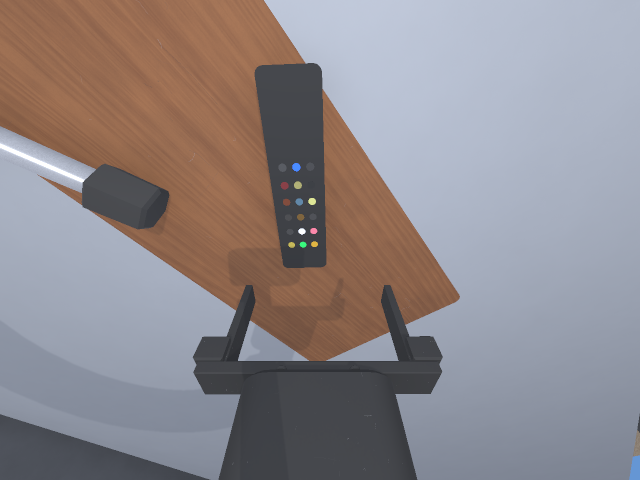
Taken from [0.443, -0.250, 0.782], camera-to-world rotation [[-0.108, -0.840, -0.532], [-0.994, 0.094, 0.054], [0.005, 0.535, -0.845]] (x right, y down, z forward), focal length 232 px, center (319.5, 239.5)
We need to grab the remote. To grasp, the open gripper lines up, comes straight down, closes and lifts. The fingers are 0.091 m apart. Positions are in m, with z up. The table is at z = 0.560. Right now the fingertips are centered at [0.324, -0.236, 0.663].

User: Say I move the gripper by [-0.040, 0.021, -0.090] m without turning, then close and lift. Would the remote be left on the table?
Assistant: No
